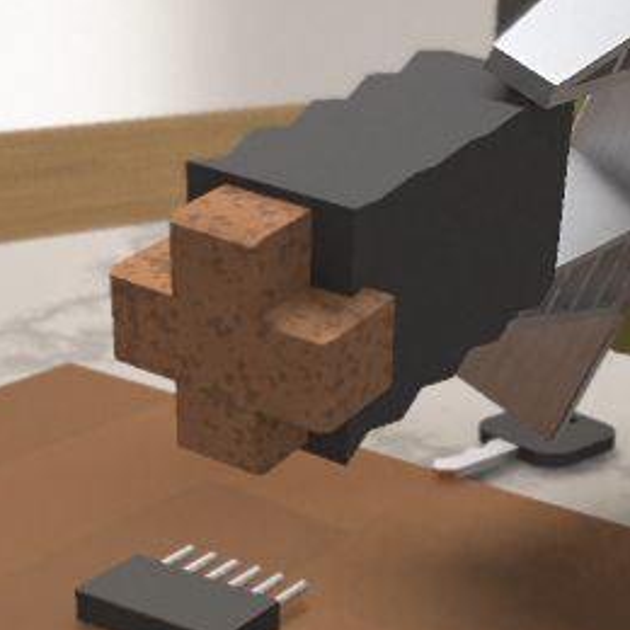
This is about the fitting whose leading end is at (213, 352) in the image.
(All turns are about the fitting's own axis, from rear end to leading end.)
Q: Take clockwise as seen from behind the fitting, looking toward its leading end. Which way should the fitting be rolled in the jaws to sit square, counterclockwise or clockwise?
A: counterclockwise
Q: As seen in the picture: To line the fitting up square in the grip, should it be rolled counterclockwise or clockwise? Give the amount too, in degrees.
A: clockwise, 19 deg
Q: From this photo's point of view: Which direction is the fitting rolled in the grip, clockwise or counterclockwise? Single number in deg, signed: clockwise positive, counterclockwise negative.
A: -19
